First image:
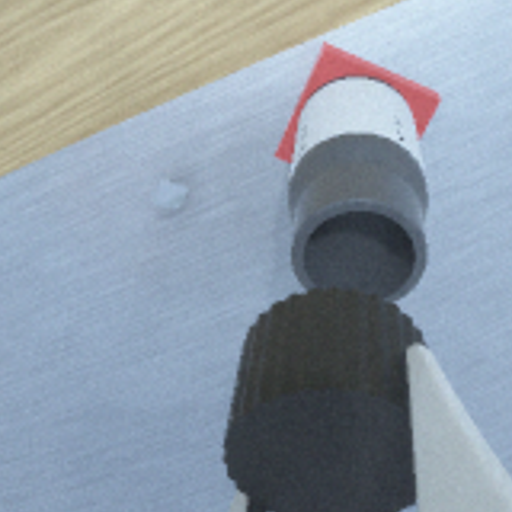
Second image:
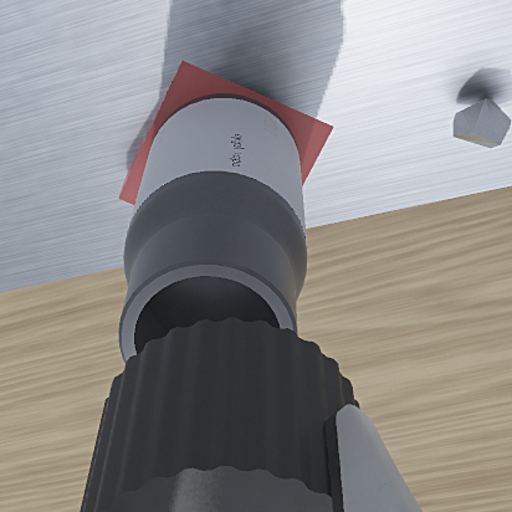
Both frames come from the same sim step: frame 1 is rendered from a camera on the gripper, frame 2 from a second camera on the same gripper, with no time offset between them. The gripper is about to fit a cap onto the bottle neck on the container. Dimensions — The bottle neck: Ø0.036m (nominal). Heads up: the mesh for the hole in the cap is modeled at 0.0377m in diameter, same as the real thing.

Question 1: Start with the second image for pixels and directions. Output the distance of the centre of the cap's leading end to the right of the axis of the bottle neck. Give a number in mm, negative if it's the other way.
+5.4
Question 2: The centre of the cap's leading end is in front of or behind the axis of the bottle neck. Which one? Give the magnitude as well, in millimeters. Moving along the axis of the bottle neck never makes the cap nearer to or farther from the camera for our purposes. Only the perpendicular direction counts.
6.8 mm in front
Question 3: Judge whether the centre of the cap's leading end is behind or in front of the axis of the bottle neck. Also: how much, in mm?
6.8 mm in front
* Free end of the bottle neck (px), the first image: (359, 259)
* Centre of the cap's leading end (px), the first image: (334, 362)
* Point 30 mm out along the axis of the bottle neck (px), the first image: (361, 332)
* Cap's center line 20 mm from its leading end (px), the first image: (333, 423)
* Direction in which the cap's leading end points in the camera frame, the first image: [0.00, -0.34, 0.94]
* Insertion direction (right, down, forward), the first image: [0.00, -0.36, 0.93]
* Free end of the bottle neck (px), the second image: (207, 340)
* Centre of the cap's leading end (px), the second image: (232, 427)
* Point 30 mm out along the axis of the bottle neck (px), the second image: (198, 445)
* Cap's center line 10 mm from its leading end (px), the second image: (230, 472)
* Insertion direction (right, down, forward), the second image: [0.00, -0.32, 0.95]
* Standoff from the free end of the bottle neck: 33.2 mm
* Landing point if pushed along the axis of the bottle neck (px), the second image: (237, 313)
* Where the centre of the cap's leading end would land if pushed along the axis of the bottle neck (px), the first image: (336, 279)
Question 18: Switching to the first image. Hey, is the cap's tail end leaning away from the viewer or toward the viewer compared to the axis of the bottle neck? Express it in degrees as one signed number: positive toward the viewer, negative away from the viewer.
+1
